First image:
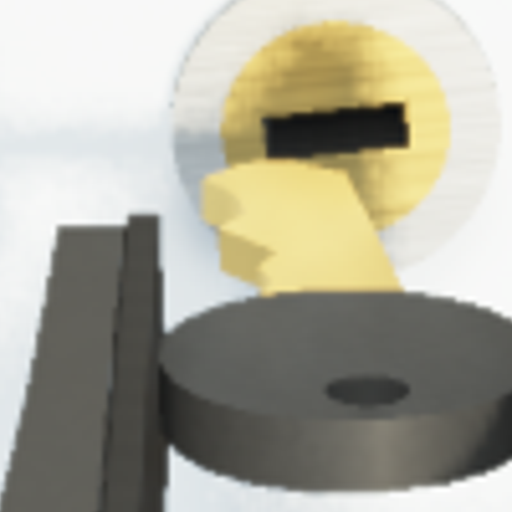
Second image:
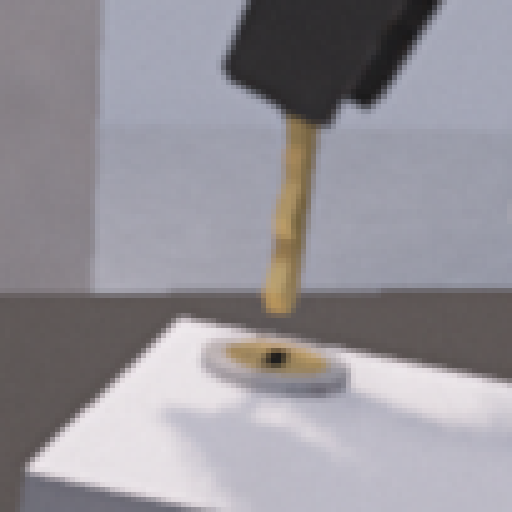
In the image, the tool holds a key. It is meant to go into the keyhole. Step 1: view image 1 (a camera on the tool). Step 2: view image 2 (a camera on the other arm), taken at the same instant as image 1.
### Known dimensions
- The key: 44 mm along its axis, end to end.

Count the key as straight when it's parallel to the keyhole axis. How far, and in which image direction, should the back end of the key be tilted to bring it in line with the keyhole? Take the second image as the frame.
1.6° to the right
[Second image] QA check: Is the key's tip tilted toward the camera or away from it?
The tip is tilted 8.2° toward the camera.
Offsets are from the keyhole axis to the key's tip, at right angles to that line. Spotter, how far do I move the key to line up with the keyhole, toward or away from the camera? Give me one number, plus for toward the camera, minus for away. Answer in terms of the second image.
-4.3 mm
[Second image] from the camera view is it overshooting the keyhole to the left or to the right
to the left
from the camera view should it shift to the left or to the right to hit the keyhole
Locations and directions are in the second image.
to the right
